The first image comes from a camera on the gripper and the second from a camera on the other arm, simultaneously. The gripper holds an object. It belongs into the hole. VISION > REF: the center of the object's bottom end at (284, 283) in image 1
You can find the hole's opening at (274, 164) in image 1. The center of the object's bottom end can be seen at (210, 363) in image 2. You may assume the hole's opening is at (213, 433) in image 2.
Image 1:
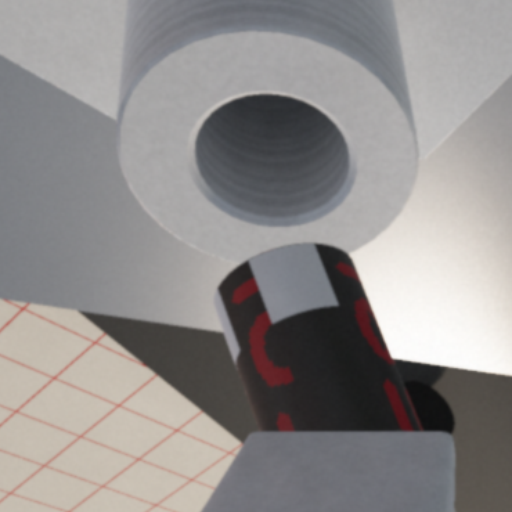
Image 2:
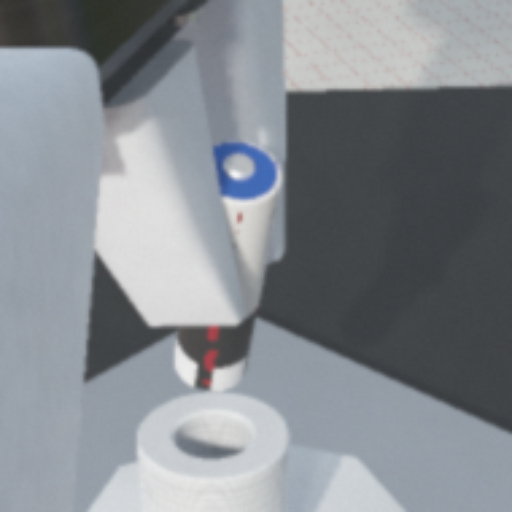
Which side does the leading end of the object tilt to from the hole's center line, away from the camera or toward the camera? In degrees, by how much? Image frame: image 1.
14 degrees toward
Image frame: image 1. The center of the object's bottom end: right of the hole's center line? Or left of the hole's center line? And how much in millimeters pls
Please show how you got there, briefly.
Leading end at (284, 283), hole at (274, 164)
Gap along the axis ≈ 17.3 mm
Pushed straight in, it lands at (278, 168)
Its miss has a component of 4.4 px right
Scale that way ≈ 9.52 px/mm
Offset = 4.4 / 9.52 = 0.5 mm
So: 0.5 mm right
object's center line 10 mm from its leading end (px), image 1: (318, 370)
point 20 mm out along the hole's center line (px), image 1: (280, 298)
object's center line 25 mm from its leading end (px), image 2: (223, 275)
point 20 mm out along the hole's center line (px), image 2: (209, 349)
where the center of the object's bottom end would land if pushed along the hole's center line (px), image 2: (213, 435)
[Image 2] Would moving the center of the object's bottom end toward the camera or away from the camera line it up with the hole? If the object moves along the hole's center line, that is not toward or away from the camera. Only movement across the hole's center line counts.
away
